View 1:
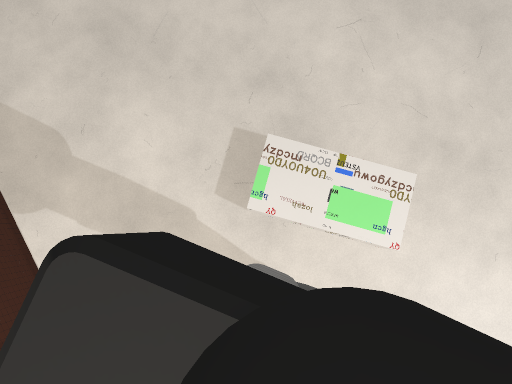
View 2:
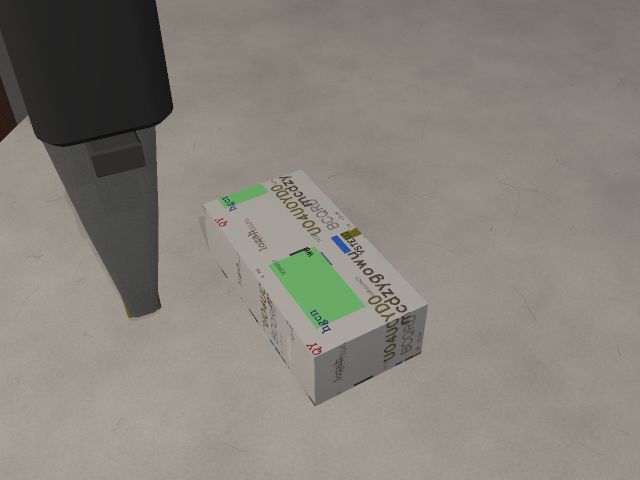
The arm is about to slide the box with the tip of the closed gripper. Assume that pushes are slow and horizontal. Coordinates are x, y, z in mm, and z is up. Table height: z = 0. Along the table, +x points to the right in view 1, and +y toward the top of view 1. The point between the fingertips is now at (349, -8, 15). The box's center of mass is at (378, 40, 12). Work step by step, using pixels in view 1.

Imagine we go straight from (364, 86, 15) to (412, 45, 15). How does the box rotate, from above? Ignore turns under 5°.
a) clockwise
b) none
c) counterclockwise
Center of mass: (327, 193)
Path: (301, 111) to (391, 184)
Looking along the push, its line passes 26 mm left of the center of mass.
Pushing on the left turns it clockwise.
Answer: a
